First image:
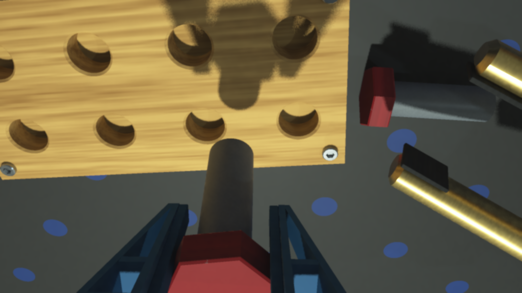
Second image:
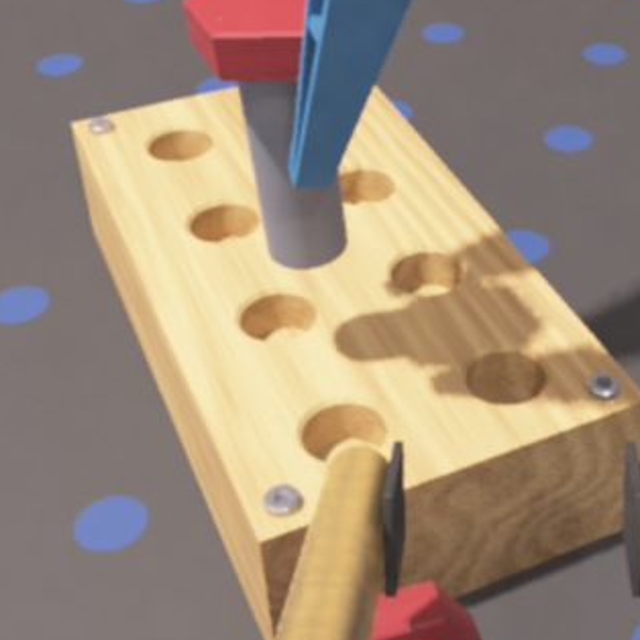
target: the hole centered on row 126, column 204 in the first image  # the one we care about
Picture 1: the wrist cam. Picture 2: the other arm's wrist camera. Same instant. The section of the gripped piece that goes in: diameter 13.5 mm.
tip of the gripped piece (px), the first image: [231, 155]
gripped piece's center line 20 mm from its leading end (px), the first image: [227, 203]
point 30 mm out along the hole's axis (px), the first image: [190, 180]
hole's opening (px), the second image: [278, 313]
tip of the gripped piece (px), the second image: [307, 243]
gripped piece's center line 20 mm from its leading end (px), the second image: [292, 145]
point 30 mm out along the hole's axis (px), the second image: [262, 176]
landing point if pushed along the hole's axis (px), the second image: [317, 347]
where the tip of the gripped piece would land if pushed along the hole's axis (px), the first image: [237, 116]
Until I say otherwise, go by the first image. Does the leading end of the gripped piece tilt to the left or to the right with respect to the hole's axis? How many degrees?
3 deg left
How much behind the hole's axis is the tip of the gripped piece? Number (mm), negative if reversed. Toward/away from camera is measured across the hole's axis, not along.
-6.8
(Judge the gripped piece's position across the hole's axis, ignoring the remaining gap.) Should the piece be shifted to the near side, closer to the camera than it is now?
No
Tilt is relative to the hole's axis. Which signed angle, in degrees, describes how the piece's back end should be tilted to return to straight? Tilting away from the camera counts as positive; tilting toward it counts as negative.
-3°
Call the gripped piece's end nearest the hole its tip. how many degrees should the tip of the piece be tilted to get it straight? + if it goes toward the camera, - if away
-3°
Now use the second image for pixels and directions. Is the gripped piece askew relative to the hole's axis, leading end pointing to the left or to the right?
right
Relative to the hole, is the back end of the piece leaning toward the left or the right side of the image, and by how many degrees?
Toward the left side, 3 degrees
